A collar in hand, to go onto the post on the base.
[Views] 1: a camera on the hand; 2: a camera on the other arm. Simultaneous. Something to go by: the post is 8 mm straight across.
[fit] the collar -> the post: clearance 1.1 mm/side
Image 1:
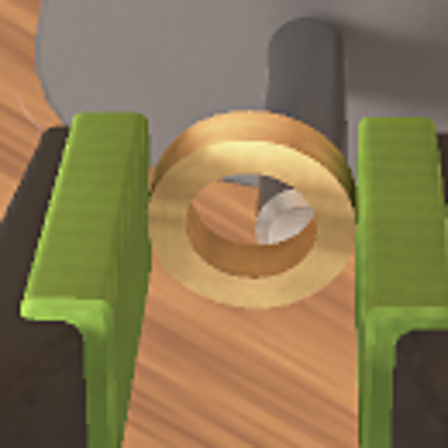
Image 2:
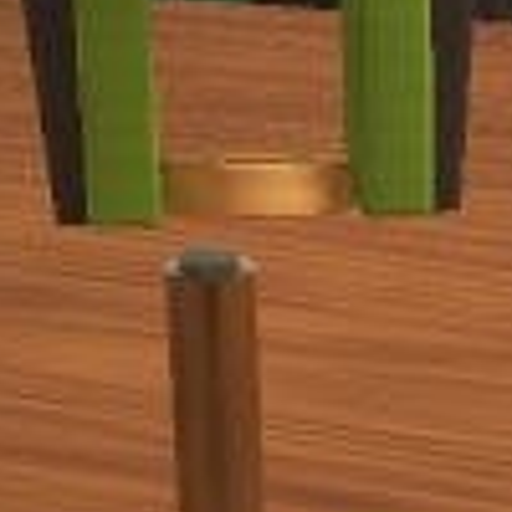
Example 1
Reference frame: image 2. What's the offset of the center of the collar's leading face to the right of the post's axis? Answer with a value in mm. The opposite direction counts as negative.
4.3
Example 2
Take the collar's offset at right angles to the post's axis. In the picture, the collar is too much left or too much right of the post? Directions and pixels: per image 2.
Too much right
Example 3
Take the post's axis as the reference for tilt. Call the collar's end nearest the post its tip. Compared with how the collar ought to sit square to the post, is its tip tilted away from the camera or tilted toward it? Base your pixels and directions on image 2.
Toward it
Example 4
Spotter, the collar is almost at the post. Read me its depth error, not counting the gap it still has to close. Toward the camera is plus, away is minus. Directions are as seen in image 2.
+6.6 mm
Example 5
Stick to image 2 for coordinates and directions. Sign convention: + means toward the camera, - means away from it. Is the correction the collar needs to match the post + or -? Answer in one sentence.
The correction is -.
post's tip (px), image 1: [302, 236]
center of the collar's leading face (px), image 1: [254, 194]
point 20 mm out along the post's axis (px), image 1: [300, 363]
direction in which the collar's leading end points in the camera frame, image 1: [0.10, -0.57, 0.82]
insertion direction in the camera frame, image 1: [0.07, -0.43, 0.90]
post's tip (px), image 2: [209, 256]
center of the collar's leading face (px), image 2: [256, 210]
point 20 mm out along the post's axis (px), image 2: [198, 27]
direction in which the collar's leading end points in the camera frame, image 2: [0.00, 0.97, 0.23]
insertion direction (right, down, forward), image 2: [0.00, 0.92, 0.39]
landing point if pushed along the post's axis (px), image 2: [259, 274]
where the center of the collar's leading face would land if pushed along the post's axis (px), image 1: [256, 163]
